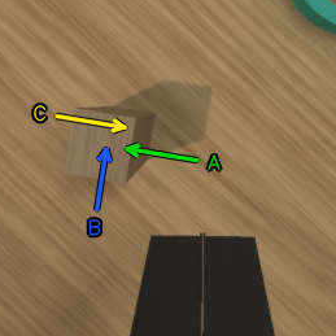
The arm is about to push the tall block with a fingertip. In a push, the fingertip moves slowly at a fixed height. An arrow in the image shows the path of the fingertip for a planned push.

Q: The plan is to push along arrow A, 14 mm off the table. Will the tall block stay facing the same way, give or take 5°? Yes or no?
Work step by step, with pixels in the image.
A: The push goes from (196, 160) to (127, 148).
In the image, it goes mostly left.
The center of mass is at (117, 138). Projected to the push's height, it's at (126, 134).
The push's line passes below the center of mass.
Pushing left, below the center of mass, turns it clockwise.
Answer: No
